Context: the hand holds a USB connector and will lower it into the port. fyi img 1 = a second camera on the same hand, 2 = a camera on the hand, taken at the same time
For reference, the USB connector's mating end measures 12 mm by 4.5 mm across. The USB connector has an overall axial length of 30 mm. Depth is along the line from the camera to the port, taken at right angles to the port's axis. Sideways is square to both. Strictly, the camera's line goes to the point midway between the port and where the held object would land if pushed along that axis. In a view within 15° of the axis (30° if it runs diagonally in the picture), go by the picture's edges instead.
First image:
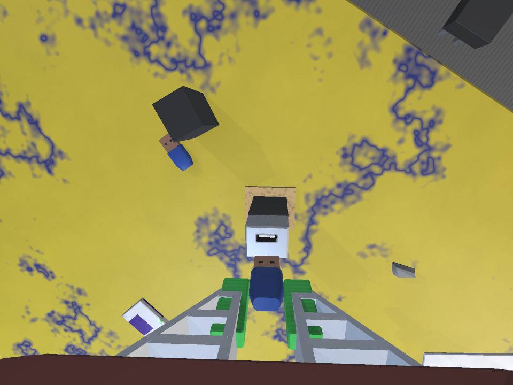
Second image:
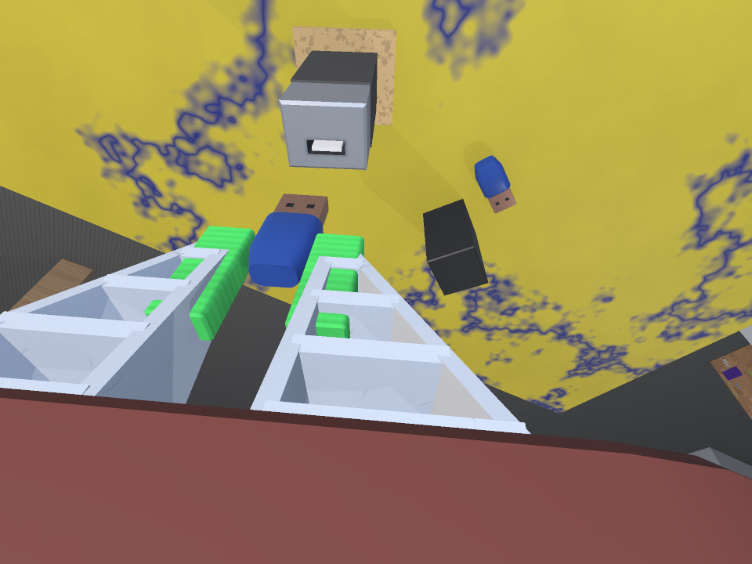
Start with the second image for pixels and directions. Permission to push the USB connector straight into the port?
No. Tilt the USB connector's rear end 3 degrees to the right, pivoting on its tip. Move the USB connector 3.0 mm nearer to the camera. Then push it straight in.
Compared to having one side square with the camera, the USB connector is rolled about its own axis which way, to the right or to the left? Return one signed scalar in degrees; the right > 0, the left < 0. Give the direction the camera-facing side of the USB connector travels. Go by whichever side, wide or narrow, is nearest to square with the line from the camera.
-26
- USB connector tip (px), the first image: [266, 259]
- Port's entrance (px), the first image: [266, 238]
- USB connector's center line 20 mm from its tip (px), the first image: [266, 286]
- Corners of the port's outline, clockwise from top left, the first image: [256, 234], [276, 235], [276, 242], [256, 241]
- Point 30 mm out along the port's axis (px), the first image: [263, 266]
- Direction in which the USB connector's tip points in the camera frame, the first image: [0.04, -0.30, 0.95]
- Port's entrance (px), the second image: [326, 147]
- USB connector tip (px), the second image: [306, 202]
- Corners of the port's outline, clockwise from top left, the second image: [306, 139], [344, 141], [345, 155], [308, 153]
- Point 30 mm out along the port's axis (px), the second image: [309, 196]
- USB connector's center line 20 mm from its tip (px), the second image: [286, 246]
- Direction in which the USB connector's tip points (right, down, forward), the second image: [0.08, -0.67, 0.74]
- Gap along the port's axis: 28.3 mm
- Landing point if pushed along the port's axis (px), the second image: [322, 155]
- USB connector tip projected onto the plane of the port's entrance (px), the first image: [268, 234]
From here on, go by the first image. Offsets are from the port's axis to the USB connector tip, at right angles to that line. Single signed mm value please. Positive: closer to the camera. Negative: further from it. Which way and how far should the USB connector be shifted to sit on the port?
-2.8
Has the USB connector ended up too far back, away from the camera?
No
